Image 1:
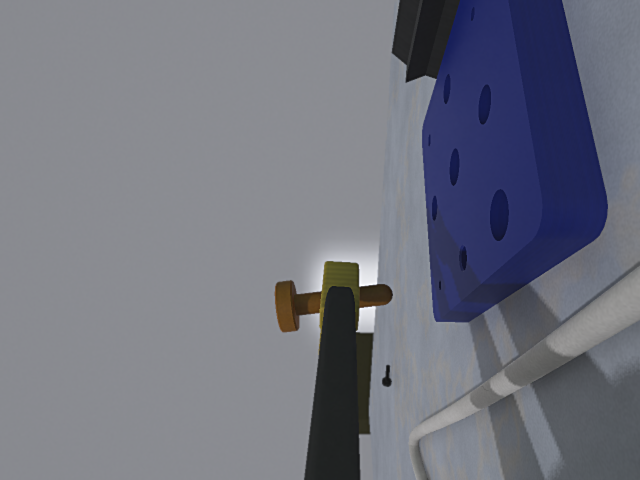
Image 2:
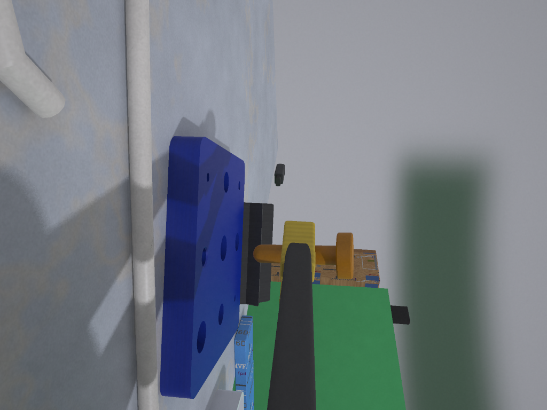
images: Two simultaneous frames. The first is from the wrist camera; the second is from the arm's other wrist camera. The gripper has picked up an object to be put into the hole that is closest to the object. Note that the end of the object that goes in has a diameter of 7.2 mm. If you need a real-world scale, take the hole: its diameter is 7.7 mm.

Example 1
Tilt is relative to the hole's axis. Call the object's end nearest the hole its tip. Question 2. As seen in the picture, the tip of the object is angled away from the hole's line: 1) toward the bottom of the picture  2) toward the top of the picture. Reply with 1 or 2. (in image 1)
2
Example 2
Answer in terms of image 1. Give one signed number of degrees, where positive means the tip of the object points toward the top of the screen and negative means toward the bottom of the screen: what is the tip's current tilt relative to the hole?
8.1
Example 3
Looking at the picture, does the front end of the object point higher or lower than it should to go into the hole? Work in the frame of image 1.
higher
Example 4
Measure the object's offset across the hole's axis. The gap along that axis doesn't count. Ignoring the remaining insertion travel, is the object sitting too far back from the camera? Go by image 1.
Yes.
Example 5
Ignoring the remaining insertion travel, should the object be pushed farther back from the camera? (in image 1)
No.
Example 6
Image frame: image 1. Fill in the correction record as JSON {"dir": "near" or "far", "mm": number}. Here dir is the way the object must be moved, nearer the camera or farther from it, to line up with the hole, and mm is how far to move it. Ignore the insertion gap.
{"dir": "near", "mm": 0.9}
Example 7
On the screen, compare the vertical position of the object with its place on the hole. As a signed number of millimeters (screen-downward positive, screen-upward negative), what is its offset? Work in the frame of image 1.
+11.8 mm
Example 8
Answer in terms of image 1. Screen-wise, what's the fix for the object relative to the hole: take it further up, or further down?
Take it further up on the screen.
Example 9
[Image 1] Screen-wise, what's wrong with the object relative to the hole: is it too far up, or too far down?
It's too far down on the screen.
